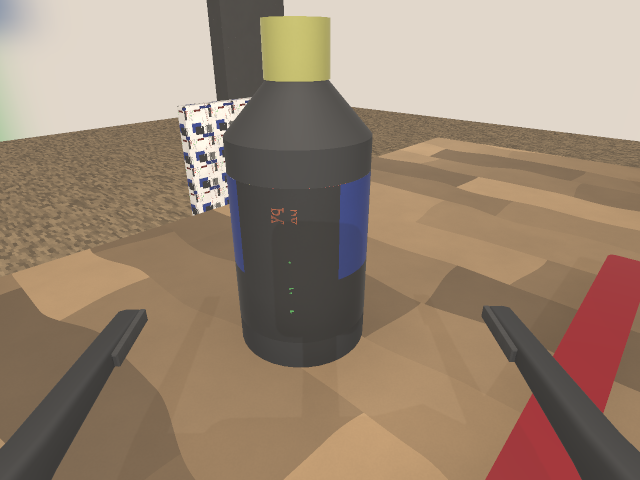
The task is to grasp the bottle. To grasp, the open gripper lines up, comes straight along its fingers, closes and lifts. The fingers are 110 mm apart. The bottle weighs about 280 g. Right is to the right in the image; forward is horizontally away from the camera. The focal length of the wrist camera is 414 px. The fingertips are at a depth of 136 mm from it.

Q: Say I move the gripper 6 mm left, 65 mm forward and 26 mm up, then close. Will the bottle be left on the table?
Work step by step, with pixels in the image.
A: Open fingertips: [177, 177] and [426, 176]
Their height above the table: 88 mm
Way in: clear.
The fingers overlap it by 24 mm from their tips.
Width at the pads: 62 mm
Once gripped, the pads press on it about 20° from head-on.
Weight: about 280 g
Center of mass: [300, 223]
The pads can hold that.
Answer: No
